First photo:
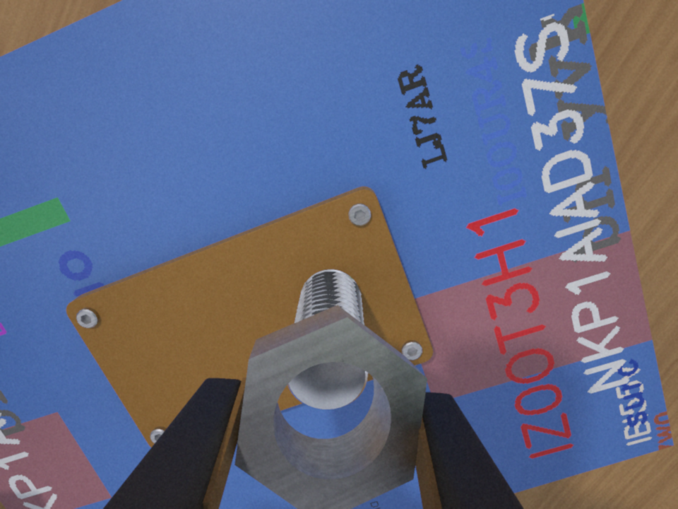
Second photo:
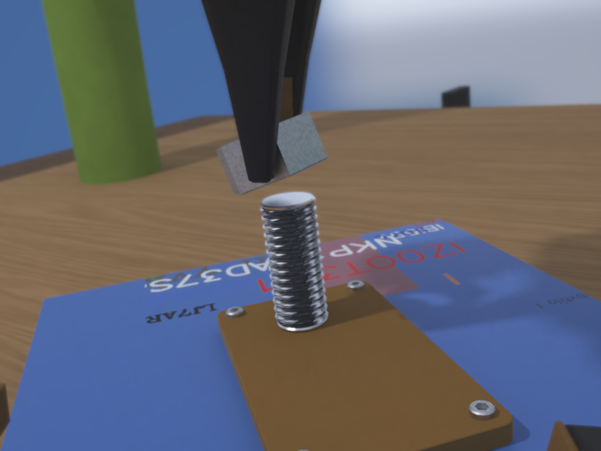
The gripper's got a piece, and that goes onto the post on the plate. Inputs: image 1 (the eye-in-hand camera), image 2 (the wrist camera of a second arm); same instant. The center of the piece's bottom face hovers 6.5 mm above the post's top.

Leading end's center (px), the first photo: (325, 390)
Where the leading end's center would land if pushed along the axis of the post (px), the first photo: (327, 369)
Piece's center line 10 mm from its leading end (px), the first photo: (330, 411)
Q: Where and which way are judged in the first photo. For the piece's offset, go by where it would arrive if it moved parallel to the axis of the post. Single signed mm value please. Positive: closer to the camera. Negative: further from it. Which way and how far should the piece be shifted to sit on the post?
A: -1
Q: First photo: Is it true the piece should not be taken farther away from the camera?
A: No
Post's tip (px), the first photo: (326, 376)
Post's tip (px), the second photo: (287, 198)
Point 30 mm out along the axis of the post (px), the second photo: (273, 91)
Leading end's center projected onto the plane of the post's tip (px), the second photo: (282, 199)
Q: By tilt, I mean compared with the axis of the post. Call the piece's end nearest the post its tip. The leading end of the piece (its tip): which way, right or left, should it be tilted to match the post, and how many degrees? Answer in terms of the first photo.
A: Right, 5.2°
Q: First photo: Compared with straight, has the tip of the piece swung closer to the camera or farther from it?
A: farther
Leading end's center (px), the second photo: (279, 176)
